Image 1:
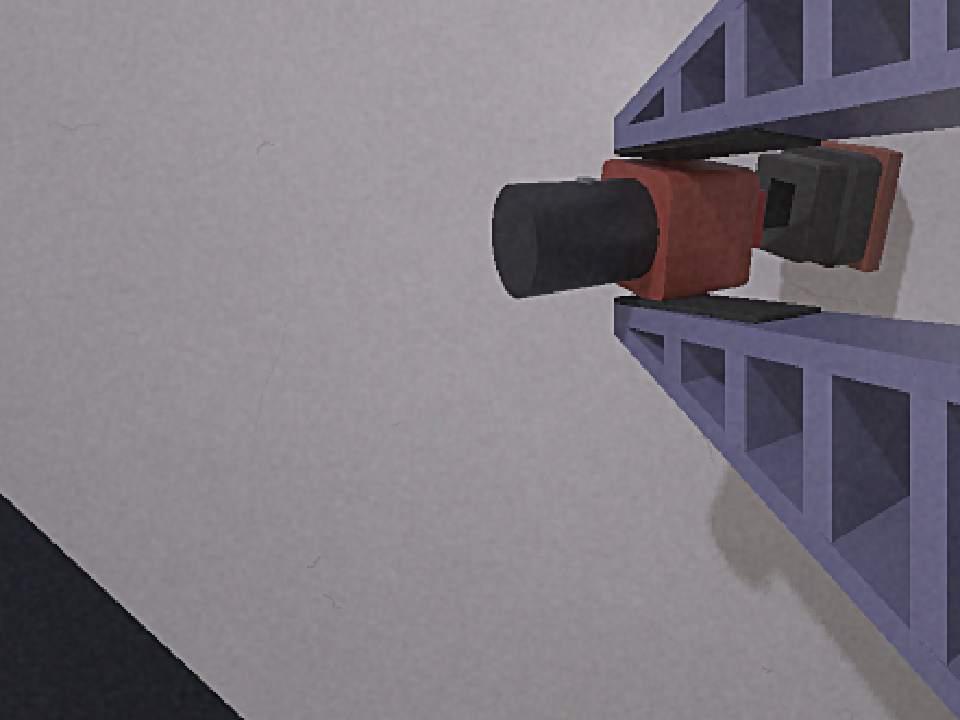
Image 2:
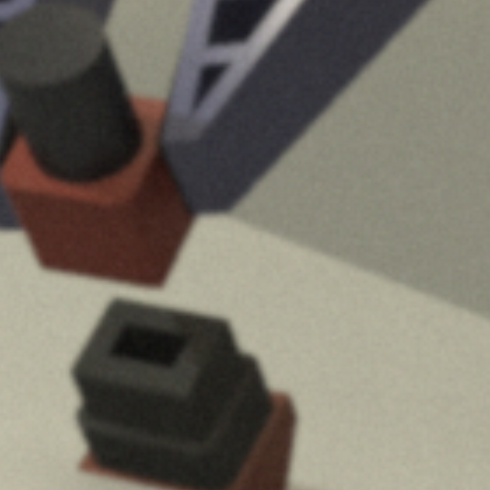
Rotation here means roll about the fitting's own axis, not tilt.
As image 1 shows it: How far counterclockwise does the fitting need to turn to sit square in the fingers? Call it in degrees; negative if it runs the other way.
13
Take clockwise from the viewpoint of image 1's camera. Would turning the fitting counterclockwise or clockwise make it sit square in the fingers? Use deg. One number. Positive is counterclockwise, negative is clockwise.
13
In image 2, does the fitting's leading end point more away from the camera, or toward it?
Away
